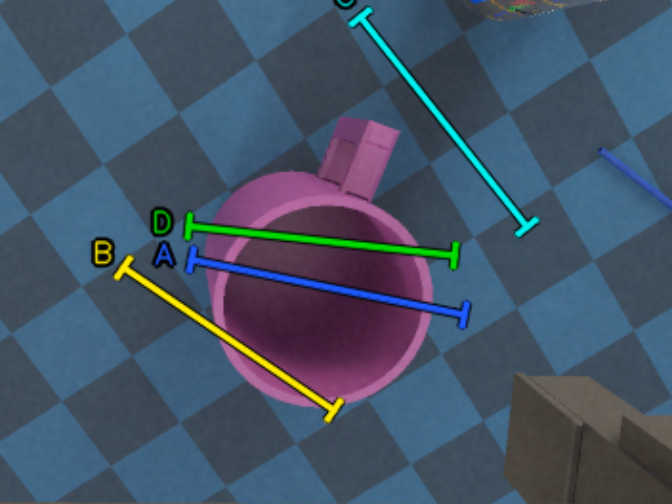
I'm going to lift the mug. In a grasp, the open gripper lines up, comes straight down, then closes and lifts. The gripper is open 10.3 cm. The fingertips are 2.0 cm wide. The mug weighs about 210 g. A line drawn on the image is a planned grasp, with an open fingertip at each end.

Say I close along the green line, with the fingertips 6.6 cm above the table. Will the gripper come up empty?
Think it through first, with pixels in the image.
Open fingertips: [188, 226] and [454, 255]
Way in: clear.
The fingers overlap it by 2.0 cm from their tips.
Width at the pads: 7.5 cm
Once gripped, the pads press on it about 5° from head-on.
Weight: about 210 g
Center of mass: [306, 260], 1.4 cm horizontally from the middle of where it's gripped
The pads can hold that.
Answer: No.
